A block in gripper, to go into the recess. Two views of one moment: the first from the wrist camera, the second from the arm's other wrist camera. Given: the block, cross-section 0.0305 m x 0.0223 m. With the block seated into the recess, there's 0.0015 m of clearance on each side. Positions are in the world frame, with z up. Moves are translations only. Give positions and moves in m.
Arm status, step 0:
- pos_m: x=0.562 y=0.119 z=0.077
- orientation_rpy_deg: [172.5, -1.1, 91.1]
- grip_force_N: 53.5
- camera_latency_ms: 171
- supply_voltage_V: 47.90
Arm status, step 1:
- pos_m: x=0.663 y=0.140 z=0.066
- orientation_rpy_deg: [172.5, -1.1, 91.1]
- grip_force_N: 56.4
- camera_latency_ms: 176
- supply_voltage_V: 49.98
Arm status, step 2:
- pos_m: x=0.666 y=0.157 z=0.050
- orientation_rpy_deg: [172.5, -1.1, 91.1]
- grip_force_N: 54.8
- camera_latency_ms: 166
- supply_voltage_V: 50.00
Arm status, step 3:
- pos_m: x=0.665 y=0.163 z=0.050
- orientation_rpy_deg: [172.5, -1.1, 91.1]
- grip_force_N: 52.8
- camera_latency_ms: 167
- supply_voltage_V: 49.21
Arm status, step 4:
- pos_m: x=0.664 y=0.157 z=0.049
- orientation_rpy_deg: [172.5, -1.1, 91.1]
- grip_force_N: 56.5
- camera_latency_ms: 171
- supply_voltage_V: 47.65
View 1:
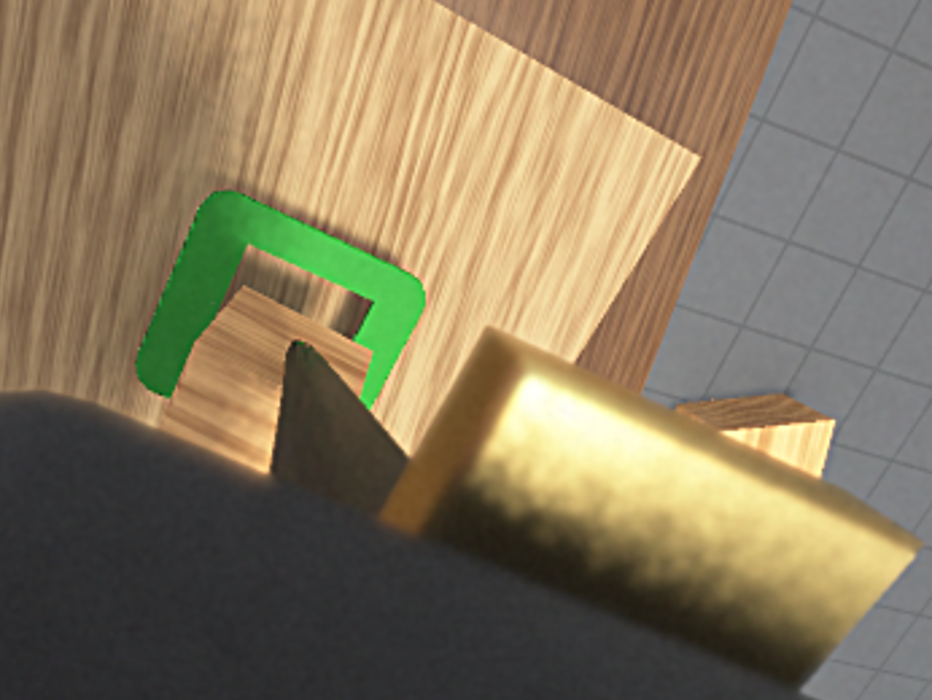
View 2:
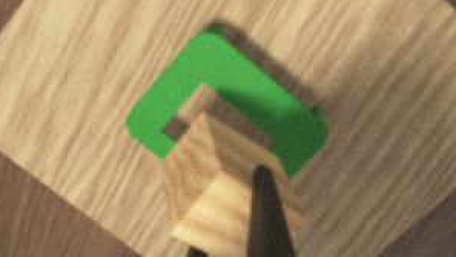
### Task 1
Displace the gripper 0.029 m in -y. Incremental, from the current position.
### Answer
x=0.000 y=-0.029 z=0.000

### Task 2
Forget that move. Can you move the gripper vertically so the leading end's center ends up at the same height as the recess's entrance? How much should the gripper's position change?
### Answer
x=0.000 y=0.000 z=-0.020

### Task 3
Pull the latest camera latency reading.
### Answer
171 ms
